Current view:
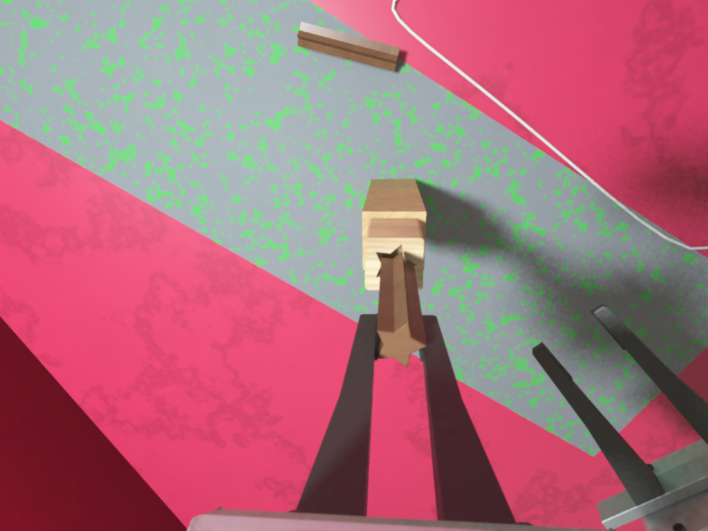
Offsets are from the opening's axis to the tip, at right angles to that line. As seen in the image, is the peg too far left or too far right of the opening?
Too far right
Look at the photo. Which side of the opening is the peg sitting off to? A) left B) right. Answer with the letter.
B
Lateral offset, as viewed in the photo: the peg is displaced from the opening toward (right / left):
Right
